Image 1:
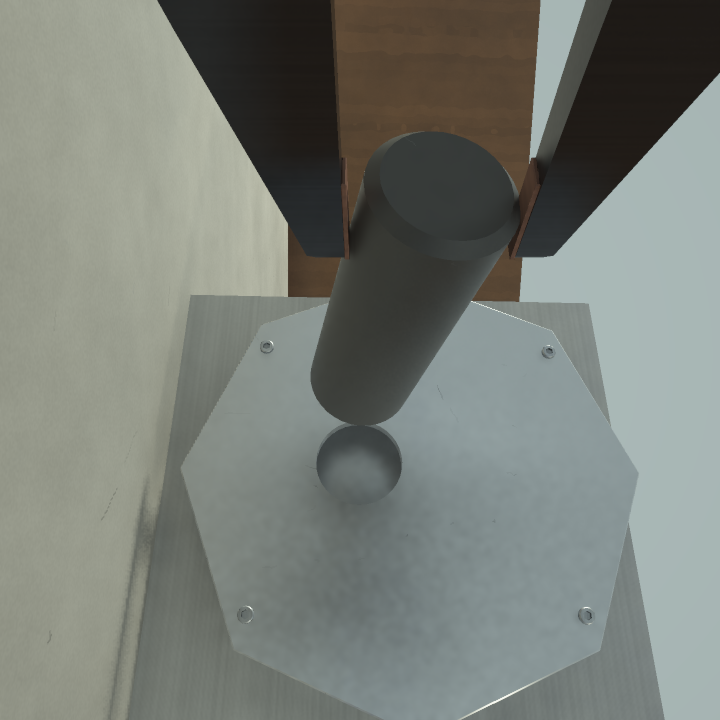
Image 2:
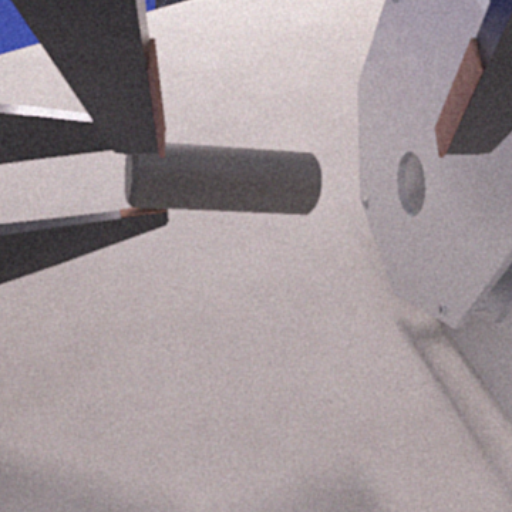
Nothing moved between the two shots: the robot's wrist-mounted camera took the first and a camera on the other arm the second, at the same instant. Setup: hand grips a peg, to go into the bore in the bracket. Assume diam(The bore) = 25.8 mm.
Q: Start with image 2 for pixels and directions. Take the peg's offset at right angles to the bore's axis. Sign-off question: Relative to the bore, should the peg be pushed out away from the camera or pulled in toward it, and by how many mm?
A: In toward the camera, 8.6 mm
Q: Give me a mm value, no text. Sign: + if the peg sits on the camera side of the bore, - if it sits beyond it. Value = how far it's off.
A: -8.6
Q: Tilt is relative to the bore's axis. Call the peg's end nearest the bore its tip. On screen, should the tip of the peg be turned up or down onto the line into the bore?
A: up
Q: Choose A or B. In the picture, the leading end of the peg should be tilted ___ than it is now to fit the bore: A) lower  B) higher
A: B
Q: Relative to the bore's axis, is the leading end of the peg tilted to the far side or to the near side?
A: far side
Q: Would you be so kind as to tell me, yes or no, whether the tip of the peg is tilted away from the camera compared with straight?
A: Yes
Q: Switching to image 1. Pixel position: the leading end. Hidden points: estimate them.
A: [358, 381]
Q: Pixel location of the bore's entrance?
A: [359, 461]
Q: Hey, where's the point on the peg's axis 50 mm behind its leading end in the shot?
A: [408, 270]
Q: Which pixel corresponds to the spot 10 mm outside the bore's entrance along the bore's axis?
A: [360, 451]
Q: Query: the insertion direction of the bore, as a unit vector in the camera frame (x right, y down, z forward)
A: [-0.04, 0.45, 0.89]
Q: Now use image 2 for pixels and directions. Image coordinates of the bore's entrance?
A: [410, 184]
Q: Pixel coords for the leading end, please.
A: [312, 184]
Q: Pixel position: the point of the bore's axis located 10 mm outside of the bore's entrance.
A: [387, 186]
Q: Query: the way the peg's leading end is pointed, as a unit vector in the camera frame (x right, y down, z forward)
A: [0.96, 0.02, 0.27]
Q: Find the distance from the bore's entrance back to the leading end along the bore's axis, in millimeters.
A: 37.8 mm
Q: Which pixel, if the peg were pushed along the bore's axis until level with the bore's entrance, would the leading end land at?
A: [401, 176]
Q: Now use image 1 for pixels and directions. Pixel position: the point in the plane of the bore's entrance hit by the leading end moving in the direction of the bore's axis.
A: [355, 432]
